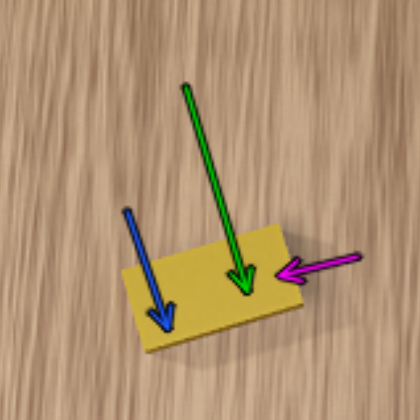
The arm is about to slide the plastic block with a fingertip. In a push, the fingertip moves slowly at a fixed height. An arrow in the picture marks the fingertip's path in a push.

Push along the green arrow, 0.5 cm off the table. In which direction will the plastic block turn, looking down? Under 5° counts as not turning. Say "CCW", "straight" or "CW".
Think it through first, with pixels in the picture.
The push goes from [185, 86] to [247, 290].
In the picture, it goes mostly down.
The center of mass is at [213, 289].
The push's line passes right of the center of mass.
Pushing down, right of the center of mass, turns it clockwise.
Answer: CW
